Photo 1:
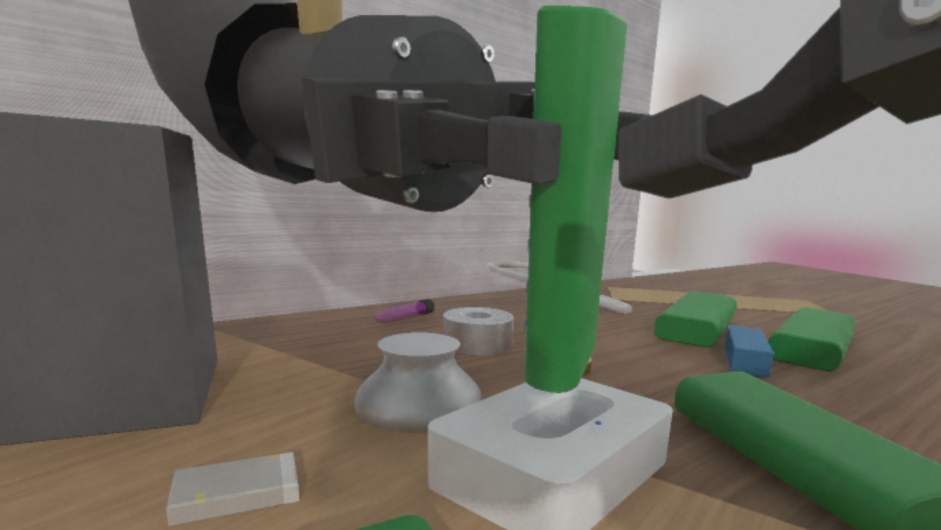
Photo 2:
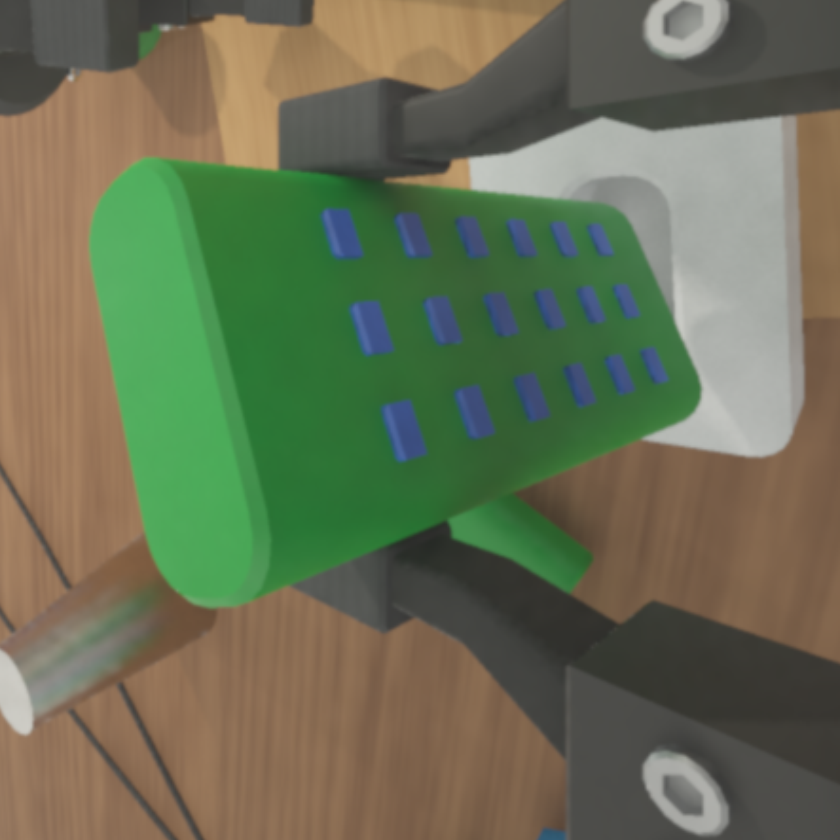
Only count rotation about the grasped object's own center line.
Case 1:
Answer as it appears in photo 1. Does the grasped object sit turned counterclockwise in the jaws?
yes
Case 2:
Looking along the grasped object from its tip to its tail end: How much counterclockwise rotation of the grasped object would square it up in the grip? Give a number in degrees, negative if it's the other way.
+21.8
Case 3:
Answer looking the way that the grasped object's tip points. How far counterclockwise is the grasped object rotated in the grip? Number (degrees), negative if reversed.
+21.8
